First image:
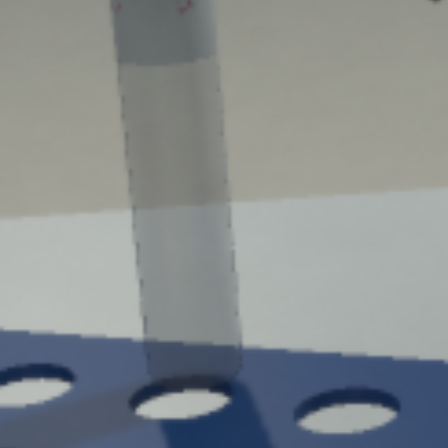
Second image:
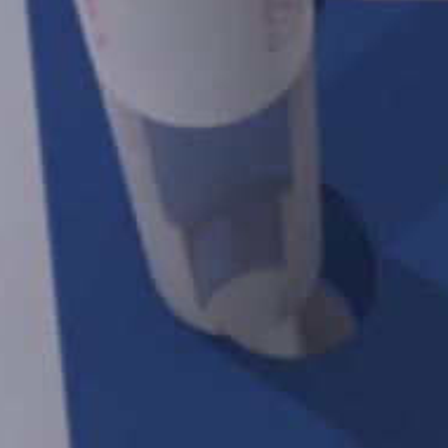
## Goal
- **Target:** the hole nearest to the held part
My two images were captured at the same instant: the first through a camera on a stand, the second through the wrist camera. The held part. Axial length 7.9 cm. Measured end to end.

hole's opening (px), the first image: (181, 396)
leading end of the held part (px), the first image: (196, 373)
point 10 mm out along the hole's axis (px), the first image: (171, 320)
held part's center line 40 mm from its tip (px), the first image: (166, 44)
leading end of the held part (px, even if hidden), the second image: (235, 254)
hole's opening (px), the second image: (286, 263)
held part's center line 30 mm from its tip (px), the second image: (209, 85)
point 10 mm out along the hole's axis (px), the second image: (292, 215)
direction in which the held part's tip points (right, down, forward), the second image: [0.10, 0.52, 0.85]
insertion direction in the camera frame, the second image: [0.04, 0.52, 0.85]
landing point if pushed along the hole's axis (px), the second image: (235, 261)
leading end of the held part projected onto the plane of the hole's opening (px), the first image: (197, 385)
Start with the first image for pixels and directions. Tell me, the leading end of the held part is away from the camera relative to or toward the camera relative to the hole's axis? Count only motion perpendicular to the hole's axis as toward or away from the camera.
away
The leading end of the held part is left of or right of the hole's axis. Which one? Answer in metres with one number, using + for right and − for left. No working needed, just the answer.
0.0021
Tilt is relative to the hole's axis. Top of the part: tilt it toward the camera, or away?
Toward
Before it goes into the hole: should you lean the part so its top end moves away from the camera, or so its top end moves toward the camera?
toward
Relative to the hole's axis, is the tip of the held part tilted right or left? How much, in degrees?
left, 2.0°
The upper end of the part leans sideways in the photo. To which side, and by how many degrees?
Right, 2.0°
